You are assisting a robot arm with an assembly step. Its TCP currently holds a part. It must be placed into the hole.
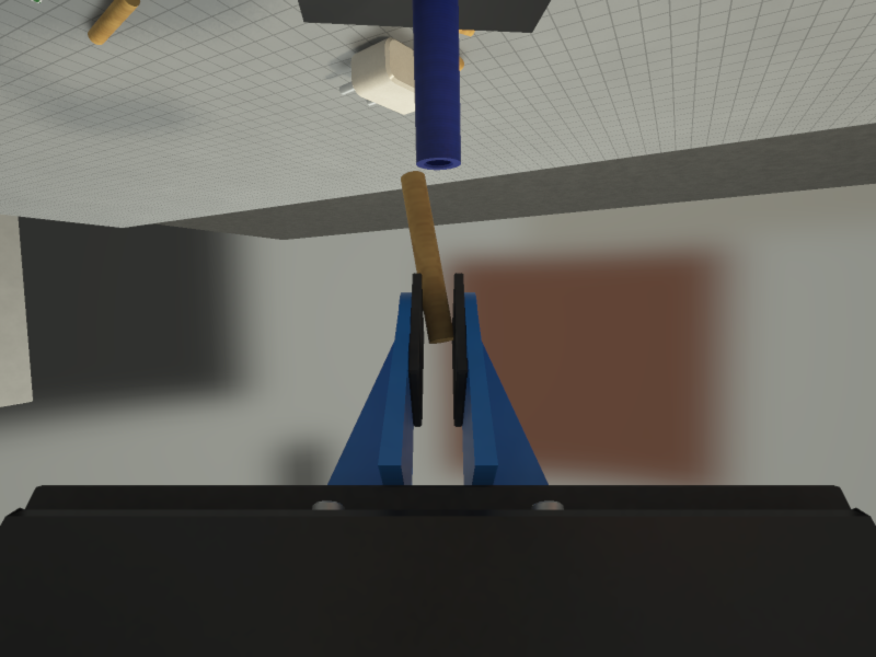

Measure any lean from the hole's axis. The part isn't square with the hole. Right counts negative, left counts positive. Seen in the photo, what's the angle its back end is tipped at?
-9°

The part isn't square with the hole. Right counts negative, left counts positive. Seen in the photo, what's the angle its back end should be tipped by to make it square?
9°

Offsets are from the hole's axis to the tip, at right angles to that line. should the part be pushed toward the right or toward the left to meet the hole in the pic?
toward the right

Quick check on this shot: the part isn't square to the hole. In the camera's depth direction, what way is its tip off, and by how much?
Away from the camera, 15°

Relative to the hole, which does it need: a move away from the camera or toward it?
away
